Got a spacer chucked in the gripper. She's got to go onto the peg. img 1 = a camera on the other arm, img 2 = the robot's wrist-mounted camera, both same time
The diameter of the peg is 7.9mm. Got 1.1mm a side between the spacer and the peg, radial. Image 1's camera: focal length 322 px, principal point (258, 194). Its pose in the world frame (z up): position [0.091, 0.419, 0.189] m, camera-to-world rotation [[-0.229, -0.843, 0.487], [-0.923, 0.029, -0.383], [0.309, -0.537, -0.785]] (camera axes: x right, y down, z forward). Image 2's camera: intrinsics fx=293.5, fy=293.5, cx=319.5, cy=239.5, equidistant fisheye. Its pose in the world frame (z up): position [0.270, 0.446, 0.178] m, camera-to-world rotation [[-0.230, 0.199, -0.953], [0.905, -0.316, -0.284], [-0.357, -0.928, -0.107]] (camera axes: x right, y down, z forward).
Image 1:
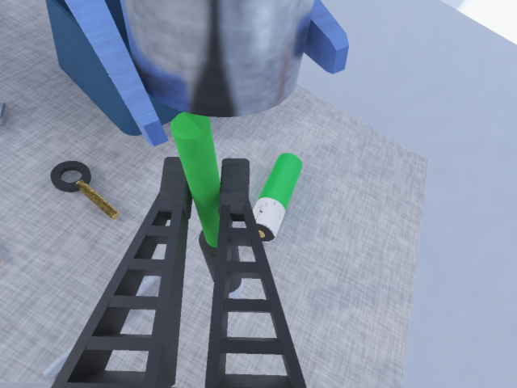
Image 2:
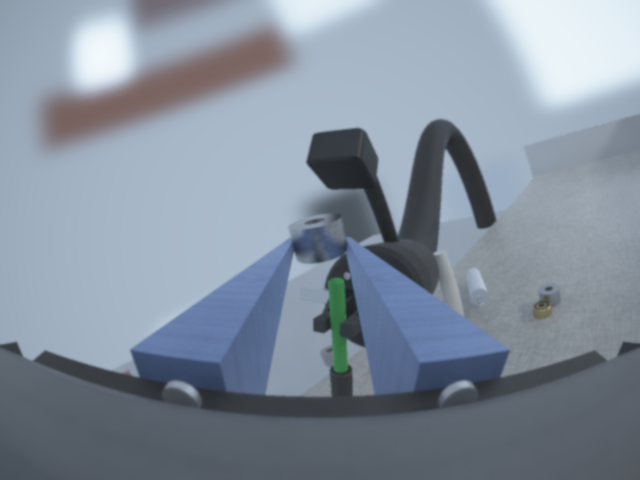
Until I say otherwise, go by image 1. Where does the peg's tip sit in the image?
(189, 121)

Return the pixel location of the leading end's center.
(219, 68)

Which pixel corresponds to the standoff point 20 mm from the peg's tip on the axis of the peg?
(165, 22)

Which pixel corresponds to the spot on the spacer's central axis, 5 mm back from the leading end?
(219, 37)

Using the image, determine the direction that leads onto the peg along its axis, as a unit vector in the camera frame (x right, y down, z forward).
[-0.01, 0.53, 0.85]

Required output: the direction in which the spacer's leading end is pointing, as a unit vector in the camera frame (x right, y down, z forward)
[-0.10, 0.62, 0.77]

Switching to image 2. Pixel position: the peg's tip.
(335, 280)

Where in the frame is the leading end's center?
(321, 253)

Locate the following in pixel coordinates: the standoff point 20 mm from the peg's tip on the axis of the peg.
(333, 240)

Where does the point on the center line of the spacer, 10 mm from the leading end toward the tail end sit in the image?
(317, 234)

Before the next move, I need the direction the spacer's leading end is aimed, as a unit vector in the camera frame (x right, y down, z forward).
[0.21, 0.94, 0.28]

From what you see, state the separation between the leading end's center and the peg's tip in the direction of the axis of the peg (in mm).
12.9

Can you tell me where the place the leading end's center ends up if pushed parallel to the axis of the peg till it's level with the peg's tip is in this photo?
(323, 278)

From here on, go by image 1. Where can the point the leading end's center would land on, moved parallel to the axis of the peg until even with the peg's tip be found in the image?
(225, 125)

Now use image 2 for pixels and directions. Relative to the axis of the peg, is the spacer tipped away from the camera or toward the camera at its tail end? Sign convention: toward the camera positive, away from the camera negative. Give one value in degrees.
4

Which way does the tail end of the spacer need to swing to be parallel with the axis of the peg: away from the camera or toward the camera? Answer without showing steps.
away

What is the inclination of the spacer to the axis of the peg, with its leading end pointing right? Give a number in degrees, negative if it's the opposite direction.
8

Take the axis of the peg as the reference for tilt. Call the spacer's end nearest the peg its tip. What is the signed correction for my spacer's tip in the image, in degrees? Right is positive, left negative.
-8°

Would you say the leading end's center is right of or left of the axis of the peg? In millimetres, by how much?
6.0 mm left

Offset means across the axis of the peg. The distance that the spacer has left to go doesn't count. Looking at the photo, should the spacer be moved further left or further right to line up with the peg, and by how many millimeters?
Further right, 6.0 mm

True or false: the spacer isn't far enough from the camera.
False

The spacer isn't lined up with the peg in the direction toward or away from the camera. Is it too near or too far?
Too far

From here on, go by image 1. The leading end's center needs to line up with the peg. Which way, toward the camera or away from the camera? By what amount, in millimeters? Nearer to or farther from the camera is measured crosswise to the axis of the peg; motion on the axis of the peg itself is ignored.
2.4 mm away

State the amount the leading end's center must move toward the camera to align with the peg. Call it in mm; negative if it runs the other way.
-2.4

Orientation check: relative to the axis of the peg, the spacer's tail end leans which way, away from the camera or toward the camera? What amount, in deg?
5 deg away

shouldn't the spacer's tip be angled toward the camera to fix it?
no
